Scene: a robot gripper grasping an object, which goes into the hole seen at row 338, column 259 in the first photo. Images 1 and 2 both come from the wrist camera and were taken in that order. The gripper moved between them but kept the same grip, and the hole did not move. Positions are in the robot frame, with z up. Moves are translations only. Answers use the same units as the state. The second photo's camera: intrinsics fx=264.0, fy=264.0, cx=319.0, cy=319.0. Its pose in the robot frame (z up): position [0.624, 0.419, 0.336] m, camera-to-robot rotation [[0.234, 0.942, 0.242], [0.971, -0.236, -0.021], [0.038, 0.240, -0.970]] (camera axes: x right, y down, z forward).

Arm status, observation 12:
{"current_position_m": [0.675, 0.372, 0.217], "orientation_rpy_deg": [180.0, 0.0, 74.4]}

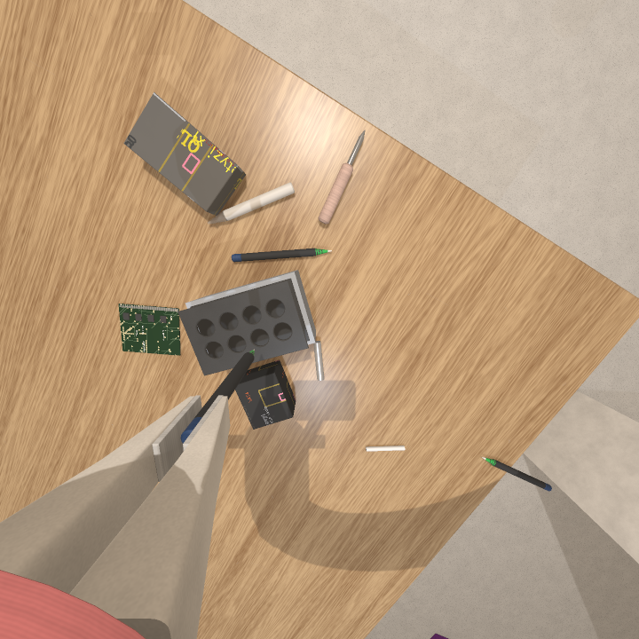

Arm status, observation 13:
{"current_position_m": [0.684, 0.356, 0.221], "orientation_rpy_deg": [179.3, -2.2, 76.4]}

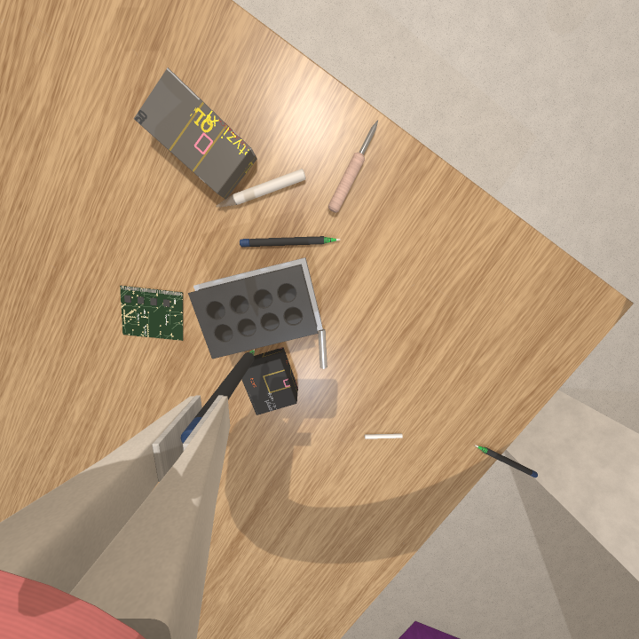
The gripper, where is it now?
[0.684, 0.356, 0.221]

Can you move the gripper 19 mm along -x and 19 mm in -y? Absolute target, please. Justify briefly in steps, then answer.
Now at [0.684, 0.356, 0.221]
Move by [-0.019, -0.019, 0.000]
x: 0.684 - 0.019 = 0.665
y: 0.356 - 0.019 = 0.337
z: 0.221 + 0.000 = 0.221
Answer: [0.665, 0.337, 0.221]
